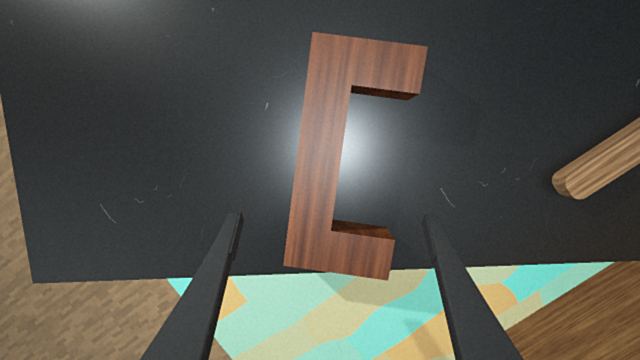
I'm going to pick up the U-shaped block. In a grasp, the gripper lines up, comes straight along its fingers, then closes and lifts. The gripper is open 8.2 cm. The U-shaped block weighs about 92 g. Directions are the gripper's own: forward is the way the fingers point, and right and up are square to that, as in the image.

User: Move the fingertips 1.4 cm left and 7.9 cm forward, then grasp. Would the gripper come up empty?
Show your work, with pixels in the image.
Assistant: Open fingertips: [246, 115] and [376, 115]
Their height above the table: 0.8 cm
Way in: clear.
The fingers overlap it by 2.9 cm from their tips.
Width at the pads: 2.5 cm
Once gripped, the pads press on it head-on.
Weight: about 92 g
Center of mass: [338, 158]
The pads can hold that.
Answer: No

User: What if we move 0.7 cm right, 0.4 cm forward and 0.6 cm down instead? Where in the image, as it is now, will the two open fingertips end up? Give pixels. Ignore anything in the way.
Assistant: [261, 217] and [433, 219]

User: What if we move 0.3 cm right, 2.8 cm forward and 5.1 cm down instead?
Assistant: [272, 227] and [401, 229]

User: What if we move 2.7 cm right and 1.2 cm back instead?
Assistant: [298, 239] and [493, 242]
